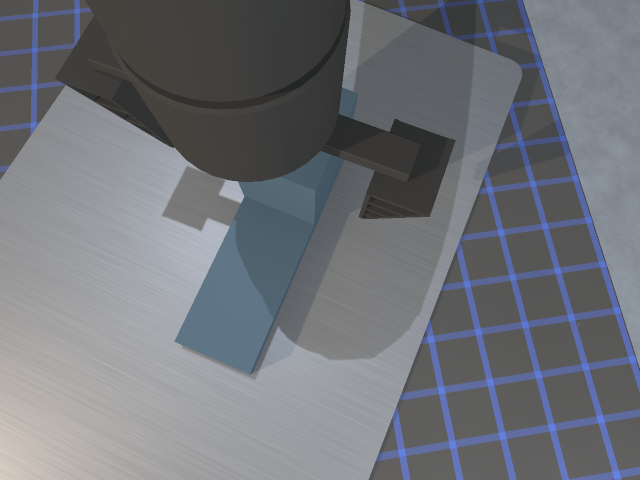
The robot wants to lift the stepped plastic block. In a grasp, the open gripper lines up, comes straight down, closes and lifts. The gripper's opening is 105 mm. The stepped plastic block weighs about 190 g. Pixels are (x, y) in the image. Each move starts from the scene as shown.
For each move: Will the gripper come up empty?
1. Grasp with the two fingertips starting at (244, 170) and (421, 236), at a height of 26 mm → No.
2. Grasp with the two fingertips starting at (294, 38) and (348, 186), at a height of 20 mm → Yes.
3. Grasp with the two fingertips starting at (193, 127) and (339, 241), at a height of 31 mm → No.
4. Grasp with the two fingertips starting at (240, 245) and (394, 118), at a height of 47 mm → Yes.
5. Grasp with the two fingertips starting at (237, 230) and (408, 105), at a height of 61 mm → Yes.
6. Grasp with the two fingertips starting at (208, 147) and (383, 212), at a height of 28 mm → No.
